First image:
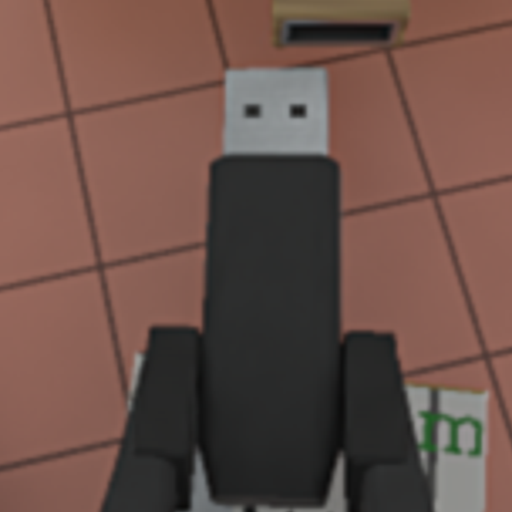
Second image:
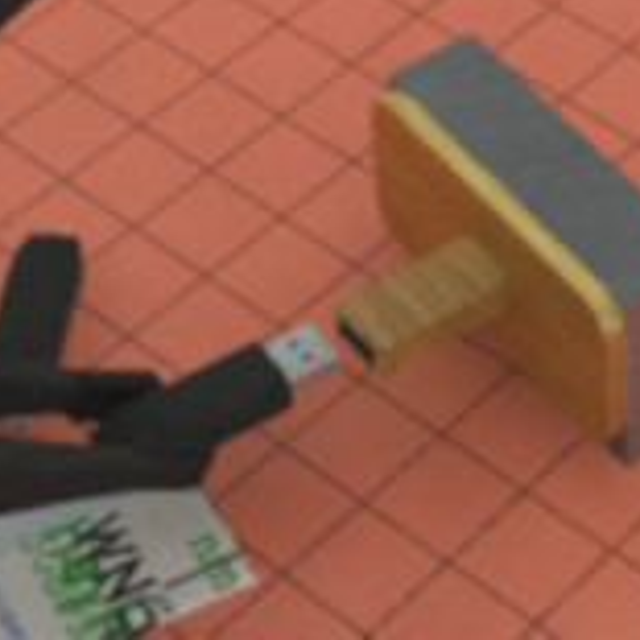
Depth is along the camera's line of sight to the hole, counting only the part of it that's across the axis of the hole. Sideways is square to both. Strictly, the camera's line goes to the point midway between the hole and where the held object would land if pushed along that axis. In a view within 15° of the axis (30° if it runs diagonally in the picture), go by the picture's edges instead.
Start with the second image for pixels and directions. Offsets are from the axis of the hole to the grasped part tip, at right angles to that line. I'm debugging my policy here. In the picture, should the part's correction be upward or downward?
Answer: Downward

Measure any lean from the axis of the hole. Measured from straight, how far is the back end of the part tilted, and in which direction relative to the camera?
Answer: 2°, away from the camera

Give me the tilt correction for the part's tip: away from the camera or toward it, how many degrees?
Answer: Away from the camera, 2°

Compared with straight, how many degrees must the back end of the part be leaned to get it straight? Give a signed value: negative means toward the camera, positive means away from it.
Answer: -2°

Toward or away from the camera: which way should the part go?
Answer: Toward the camera

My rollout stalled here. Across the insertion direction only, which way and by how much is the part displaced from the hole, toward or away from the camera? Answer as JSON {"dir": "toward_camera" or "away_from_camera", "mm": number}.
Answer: {"dir": "away_from_camera", "mm": 8.7}

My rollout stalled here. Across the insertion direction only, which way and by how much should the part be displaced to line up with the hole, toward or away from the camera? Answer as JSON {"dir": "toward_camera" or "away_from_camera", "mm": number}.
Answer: {"dir": "toward_camera", "mm": 8.7}
